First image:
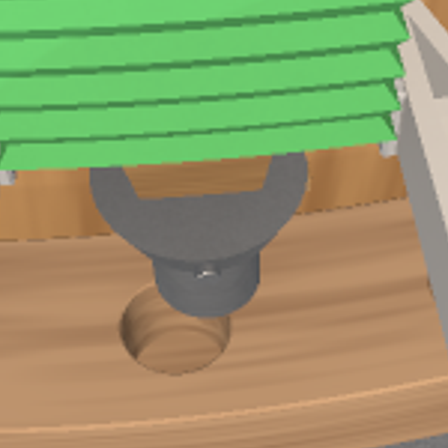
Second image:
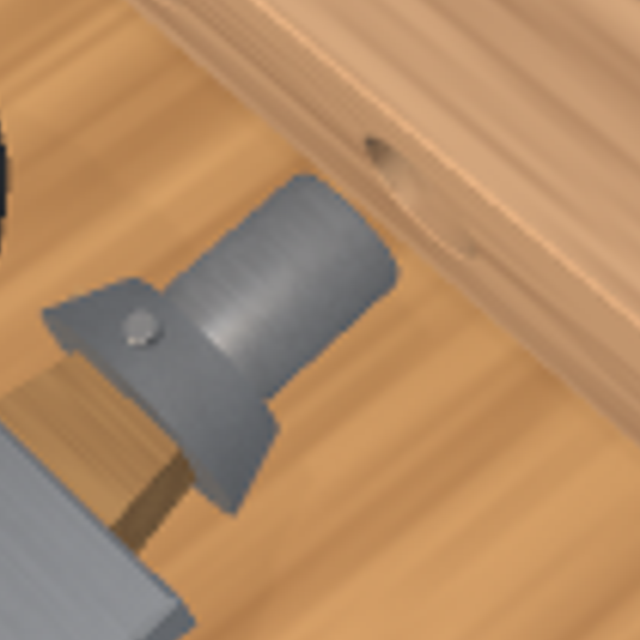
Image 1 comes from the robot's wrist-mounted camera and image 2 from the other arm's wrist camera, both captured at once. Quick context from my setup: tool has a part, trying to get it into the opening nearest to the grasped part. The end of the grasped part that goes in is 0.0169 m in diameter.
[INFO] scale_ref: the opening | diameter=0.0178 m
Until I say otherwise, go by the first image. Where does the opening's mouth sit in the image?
(175, 325)
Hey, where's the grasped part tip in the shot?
(207, 276)
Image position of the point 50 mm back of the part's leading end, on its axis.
(190, 81)
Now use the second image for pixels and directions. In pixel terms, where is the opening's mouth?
(419, 199)
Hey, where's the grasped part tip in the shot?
(350, 225)
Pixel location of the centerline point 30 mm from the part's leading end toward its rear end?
(142, 410)
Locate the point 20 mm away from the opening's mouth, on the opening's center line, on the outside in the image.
(280, 319)
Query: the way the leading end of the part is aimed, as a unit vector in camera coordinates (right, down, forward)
[0.66, -0.63, 0.41]
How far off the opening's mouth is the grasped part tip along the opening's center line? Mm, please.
6.0 mm
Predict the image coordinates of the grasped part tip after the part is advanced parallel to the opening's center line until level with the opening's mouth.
(390, 191)
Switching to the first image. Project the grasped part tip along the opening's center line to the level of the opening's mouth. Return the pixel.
(209, 293)
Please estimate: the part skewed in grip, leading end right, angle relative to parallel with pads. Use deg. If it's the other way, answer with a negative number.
0
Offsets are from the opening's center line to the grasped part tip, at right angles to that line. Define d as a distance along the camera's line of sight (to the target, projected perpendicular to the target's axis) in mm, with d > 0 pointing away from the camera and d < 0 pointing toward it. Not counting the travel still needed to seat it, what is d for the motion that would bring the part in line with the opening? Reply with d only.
-5.7
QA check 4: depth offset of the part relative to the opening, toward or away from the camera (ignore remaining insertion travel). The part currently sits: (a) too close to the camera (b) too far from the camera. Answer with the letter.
b
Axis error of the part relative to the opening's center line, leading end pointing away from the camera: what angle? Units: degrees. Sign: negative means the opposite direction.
-1
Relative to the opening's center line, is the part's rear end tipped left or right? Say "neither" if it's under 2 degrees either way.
neither
